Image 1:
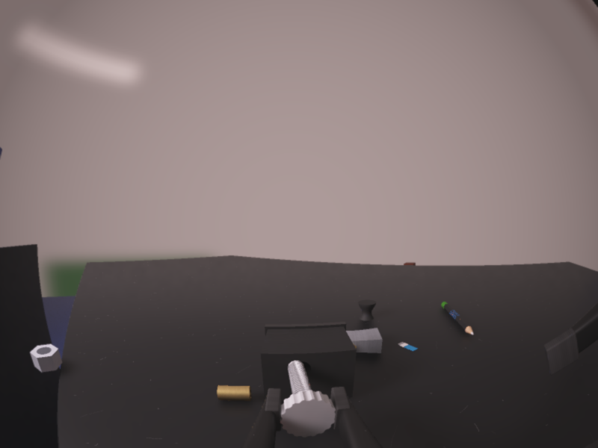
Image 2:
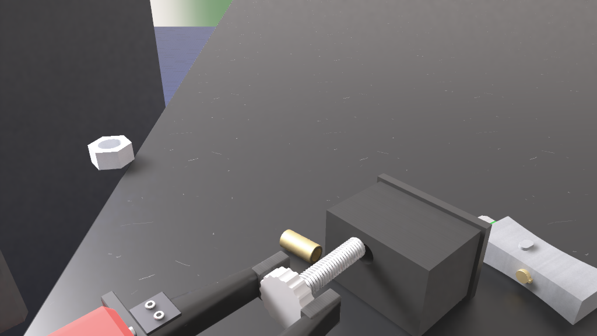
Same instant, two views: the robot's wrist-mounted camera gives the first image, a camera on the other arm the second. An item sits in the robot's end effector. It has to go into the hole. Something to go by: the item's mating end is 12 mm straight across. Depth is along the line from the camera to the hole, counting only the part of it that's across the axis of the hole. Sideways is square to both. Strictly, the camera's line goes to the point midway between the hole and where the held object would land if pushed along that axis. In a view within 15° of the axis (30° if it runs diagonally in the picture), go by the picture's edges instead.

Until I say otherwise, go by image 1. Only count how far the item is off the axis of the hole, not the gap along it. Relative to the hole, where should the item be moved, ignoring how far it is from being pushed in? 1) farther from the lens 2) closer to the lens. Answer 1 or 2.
1
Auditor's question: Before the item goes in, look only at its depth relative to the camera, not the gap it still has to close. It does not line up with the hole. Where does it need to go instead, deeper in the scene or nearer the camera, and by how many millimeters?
Deeper in the scene, 2.4 mm
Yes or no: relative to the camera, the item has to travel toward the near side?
No
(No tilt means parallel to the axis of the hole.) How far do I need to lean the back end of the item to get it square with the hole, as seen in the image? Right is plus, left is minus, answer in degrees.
-6°
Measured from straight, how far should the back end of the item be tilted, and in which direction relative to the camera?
2°, away from the camera
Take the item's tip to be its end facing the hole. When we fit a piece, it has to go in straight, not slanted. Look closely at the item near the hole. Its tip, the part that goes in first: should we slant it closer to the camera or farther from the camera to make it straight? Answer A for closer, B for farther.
A
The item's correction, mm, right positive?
4.5 mm
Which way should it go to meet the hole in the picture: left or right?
Right
